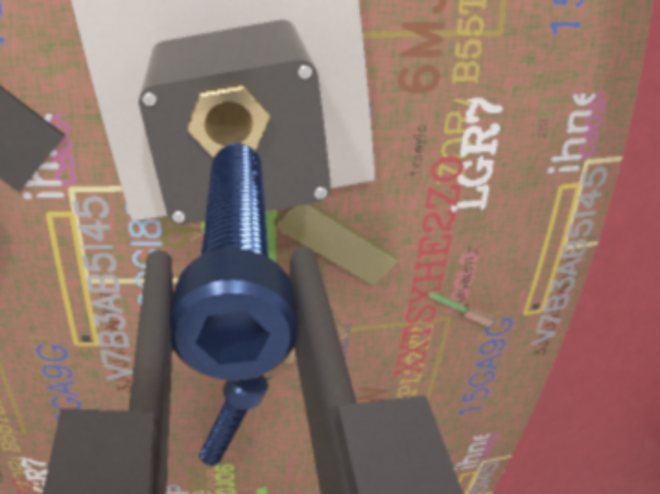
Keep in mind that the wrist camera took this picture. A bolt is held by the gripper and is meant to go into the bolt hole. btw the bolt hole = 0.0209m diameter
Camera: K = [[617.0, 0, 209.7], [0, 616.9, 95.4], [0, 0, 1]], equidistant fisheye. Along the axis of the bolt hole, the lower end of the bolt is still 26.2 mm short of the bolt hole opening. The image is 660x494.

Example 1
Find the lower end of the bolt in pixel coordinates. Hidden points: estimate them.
(236, 165)
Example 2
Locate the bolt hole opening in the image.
(228, 124)
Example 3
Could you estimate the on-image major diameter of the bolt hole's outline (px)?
49 px
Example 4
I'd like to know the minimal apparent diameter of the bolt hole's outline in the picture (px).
44 px
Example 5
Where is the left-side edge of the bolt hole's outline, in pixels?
(204, 126)
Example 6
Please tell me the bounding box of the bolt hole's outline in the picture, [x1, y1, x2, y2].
[204, 101, 253, 146]
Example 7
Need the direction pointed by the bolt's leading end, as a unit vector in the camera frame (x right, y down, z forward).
[0.05, -0.28, 0.96]
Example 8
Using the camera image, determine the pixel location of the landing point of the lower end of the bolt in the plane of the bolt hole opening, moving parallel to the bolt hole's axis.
(233, 136)
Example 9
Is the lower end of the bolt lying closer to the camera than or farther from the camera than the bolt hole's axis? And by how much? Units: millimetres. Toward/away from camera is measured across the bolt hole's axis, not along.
Farther, 5.7 mm
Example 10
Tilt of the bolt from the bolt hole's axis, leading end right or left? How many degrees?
Right, 2.5°
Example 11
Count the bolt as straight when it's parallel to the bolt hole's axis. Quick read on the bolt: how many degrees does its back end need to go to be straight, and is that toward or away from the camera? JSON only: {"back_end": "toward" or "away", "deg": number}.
{"back_end": "away", "deg": 5.9}
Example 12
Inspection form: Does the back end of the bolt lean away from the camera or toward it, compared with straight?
The back end leans 5.9° toward the camera.
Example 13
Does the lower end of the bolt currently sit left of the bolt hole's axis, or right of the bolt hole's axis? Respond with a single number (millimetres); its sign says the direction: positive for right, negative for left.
+1.8
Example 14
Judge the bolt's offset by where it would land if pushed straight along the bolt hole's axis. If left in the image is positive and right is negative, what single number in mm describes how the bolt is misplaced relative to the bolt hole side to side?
-1.8 mm
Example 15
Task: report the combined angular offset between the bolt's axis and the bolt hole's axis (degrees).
6.4°
